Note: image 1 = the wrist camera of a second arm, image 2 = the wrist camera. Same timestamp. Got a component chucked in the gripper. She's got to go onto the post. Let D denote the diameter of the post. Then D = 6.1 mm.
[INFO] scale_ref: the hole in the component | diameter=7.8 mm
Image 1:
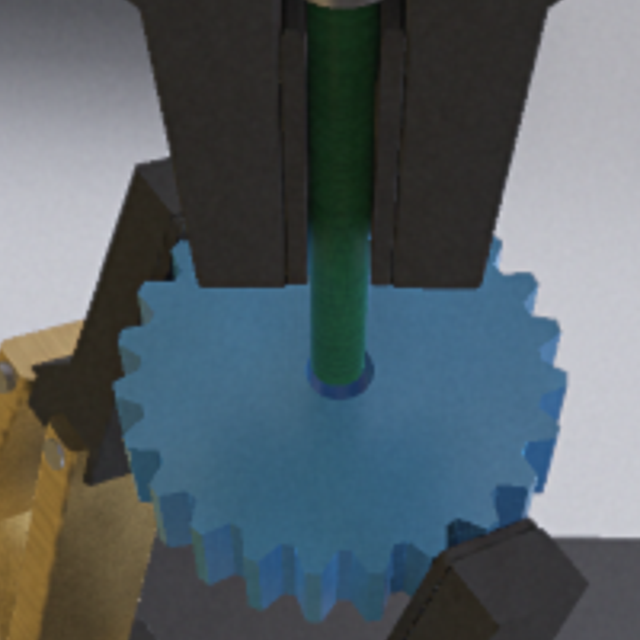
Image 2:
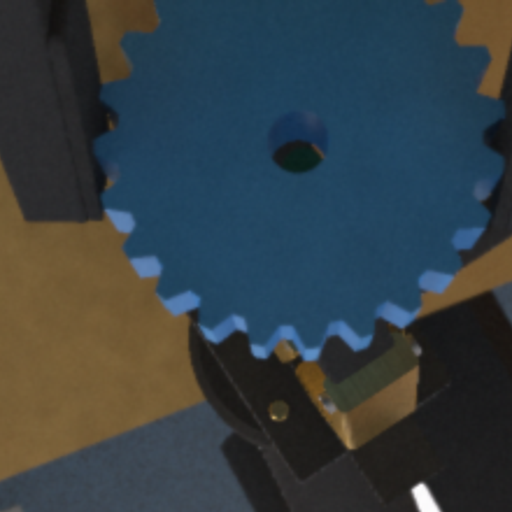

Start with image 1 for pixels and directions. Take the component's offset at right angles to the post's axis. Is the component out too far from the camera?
Yes
